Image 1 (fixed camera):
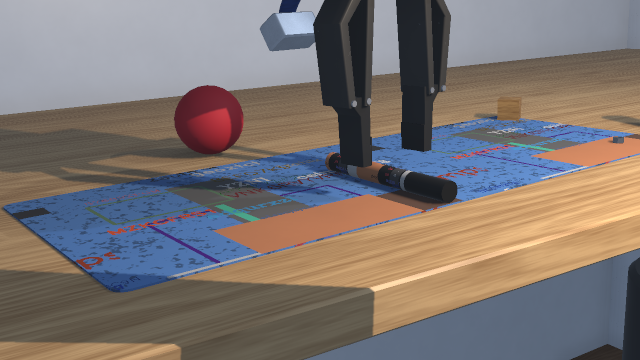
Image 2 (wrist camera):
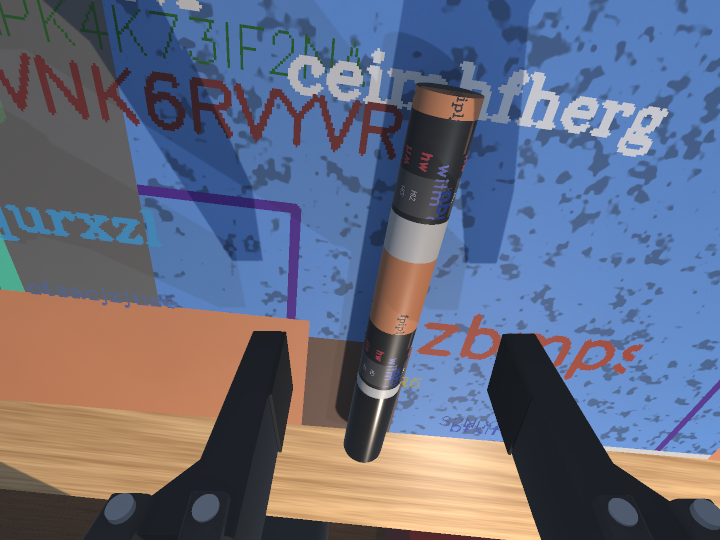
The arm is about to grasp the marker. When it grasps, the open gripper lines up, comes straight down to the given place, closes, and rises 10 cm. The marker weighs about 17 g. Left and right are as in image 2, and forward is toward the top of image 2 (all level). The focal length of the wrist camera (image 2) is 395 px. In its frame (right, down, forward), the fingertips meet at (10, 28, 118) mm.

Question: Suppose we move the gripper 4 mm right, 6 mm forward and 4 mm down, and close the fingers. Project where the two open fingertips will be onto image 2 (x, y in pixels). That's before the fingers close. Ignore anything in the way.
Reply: (302, 337) and (507, 339)

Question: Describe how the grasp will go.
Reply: The fingers miss it, and close on air.

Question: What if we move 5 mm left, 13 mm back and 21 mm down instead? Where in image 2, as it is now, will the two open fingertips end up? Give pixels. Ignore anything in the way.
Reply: (288, 343) and (457, 345)

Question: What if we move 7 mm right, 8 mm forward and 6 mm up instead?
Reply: (310, 356) and (531, 359)

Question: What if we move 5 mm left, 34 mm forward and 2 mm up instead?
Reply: (255, 271) and (502, 273)
